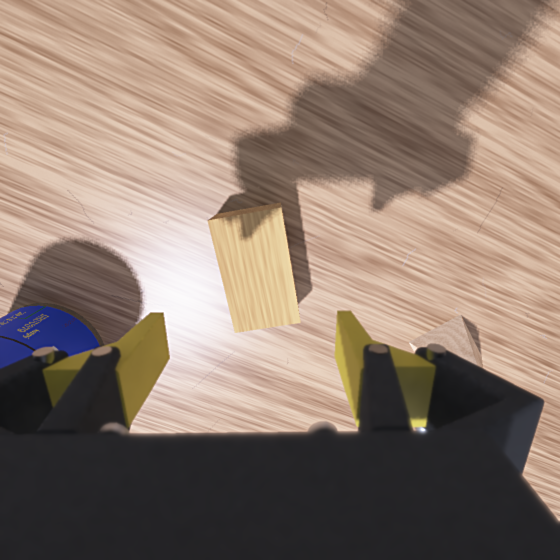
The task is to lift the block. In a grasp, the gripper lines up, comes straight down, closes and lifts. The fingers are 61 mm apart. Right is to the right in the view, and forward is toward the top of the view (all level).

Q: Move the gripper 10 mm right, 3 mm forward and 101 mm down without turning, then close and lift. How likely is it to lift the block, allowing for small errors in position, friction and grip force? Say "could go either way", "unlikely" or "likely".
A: unlikely

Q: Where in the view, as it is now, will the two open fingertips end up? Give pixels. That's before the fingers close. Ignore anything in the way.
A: (231, 256) and (325, 255)

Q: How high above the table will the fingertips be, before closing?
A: 0 mm

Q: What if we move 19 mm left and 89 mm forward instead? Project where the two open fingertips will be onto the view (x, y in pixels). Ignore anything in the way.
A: (60, 45) and (283, 44)

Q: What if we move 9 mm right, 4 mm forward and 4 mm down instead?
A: (194, 320) and (359, 319)

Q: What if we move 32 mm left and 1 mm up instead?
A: (76, 337) and (246, 335)

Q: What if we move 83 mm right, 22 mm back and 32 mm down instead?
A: (367, 344) and (494, 343)

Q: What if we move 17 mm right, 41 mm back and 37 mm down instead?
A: (232, 372) and (351, 370)

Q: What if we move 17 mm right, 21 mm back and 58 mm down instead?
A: (236, 318) and (346, 317)

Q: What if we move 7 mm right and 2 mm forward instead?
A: (185, 330) and (354, 329)

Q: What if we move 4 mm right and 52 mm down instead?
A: (207, 286) and (326, 285)
